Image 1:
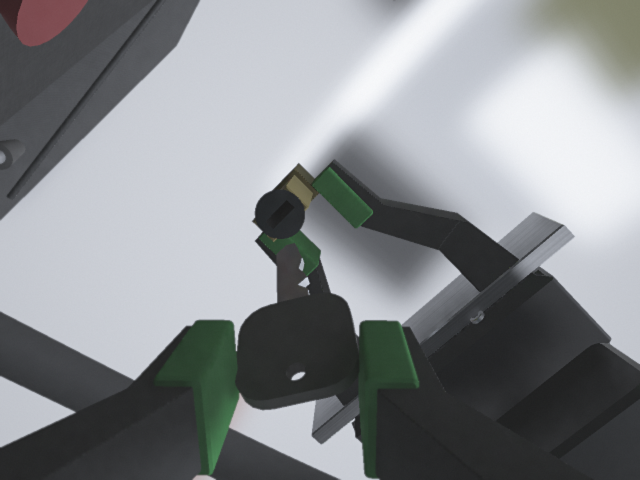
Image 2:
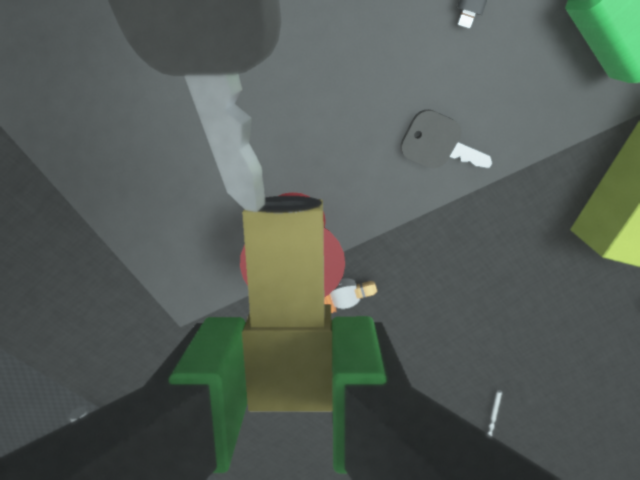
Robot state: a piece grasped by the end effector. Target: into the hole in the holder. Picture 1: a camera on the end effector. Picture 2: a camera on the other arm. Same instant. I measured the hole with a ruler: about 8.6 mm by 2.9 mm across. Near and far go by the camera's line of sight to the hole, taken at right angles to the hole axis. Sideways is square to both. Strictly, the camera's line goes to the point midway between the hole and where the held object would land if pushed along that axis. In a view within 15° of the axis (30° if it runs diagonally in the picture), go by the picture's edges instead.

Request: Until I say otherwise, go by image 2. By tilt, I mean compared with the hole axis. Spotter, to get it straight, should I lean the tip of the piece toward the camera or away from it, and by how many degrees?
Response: Toward the camera, 17.8°

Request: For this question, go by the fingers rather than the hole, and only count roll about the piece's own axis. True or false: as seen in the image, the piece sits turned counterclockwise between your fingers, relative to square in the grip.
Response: True

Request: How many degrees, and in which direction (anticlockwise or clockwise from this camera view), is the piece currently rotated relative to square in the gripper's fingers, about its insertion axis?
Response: 12.0°, anticlockwise

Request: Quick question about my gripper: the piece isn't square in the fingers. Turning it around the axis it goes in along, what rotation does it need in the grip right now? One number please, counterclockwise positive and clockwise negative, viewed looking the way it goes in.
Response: -12.0°

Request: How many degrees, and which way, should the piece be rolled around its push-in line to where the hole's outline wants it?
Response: 31.2° counterclockwise.

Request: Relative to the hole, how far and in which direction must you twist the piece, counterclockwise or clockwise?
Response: Twist it 31.2° counterclockwise.

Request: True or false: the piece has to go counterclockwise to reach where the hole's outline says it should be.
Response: True.

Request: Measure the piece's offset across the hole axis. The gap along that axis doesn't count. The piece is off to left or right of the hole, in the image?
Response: Left

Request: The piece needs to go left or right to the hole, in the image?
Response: Right

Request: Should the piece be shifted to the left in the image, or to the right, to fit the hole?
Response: It should be shifted to the right.

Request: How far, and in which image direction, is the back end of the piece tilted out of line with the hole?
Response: 12.0° to the left

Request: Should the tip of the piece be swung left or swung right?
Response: It should be swung left.

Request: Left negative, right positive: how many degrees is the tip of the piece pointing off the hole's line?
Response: 12.0°

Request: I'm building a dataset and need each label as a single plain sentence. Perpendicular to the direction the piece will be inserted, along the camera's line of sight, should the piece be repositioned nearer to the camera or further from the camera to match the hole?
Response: It should be repositioned further from the camera.
